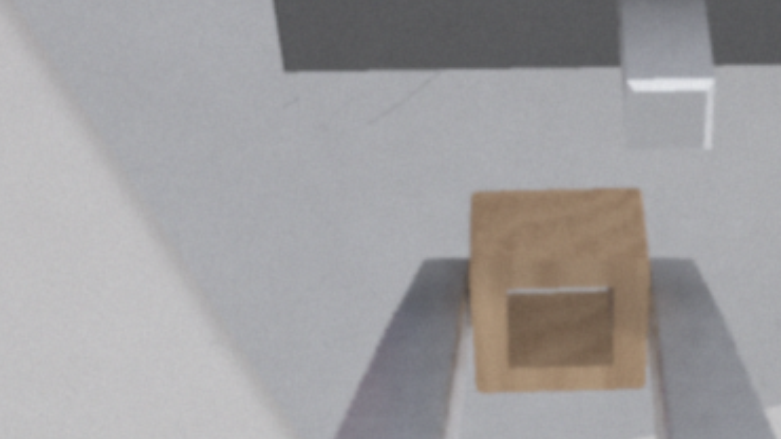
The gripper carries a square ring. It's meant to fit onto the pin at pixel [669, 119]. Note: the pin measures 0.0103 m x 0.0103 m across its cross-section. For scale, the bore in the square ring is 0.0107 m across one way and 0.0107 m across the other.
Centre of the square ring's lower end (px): (557, 253)
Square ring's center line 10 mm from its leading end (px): (559, 317)
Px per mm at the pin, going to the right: 8.5
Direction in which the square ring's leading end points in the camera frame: [-0.04, -0.66, 0.75]
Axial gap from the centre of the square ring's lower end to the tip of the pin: 26.3 mm
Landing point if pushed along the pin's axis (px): (555, 106)
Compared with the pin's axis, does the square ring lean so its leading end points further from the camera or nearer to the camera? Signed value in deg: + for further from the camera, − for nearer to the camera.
0.9
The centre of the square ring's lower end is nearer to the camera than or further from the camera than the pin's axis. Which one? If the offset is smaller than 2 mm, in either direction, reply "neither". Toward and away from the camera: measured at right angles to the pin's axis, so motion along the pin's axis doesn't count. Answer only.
Nearer
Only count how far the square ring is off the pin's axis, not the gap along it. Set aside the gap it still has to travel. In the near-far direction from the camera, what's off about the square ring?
It's too near the camera.
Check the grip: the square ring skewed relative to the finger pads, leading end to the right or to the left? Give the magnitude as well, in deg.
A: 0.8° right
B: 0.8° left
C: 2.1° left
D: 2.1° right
C
